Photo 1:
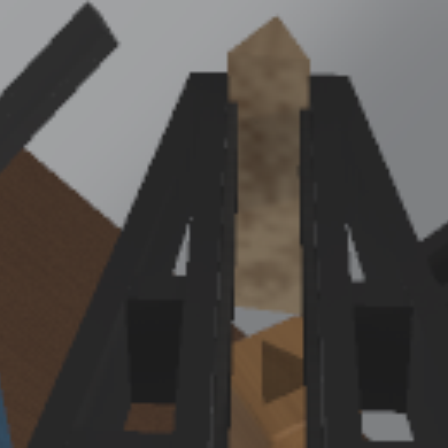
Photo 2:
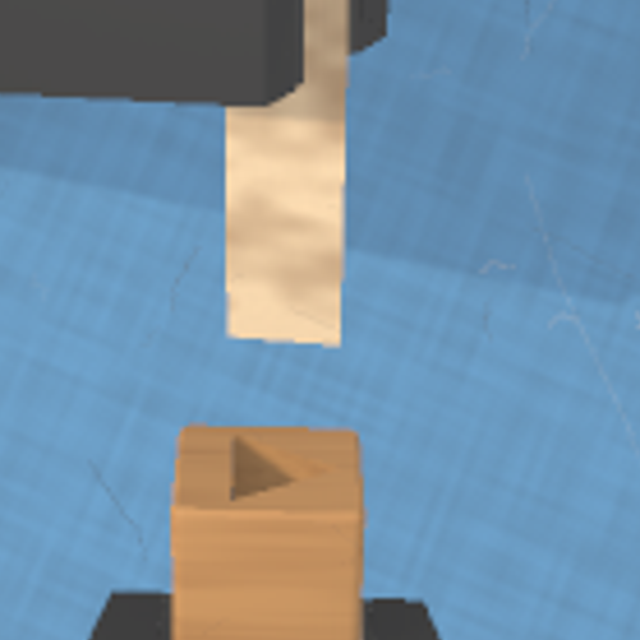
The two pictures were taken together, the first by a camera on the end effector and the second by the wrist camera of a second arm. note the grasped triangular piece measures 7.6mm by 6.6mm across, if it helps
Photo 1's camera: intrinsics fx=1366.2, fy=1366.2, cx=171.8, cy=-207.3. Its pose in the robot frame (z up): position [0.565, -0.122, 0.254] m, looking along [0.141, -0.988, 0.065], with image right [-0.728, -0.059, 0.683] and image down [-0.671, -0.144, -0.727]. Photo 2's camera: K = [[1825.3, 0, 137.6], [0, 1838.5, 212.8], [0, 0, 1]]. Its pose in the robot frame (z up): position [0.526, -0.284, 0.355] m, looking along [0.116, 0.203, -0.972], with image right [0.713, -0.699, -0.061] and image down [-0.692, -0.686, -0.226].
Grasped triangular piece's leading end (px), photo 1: [272, 294]
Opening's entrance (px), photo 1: [285, 372]
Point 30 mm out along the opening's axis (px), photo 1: [285, 151]
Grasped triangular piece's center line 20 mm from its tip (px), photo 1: [271, 144]
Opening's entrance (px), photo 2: [268, 467]
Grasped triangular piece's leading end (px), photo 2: [287, 326]
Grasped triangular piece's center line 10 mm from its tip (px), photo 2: [289, 189]
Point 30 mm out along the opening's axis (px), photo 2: [274, 57]
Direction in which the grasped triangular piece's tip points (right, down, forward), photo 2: [0.02, 0.91, 0.41]
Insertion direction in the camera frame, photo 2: [0.02, 0.91, 0.41]
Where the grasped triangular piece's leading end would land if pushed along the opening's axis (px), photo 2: [285, 460]
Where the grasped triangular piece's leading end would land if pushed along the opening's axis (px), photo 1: [273, 367]

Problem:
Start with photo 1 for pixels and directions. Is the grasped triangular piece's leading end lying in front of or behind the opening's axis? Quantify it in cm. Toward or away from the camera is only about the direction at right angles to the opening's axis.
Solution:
0.06 cm behind

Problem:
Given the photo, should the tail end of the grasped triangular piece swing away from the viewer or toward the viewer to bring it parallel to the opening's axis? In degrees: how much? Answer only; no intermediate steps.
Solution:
0 degrees

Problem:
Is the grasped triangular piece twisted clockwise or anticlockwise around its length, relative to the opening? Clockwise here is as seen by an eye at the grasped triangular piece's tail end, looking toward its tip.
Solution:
Clockwise

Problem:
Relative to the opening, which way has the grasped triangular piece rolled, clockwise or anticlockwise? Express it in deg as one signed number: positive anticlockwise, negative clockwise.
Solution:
-38

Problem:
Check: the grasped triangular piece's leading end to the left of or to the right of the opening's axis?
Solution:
Left
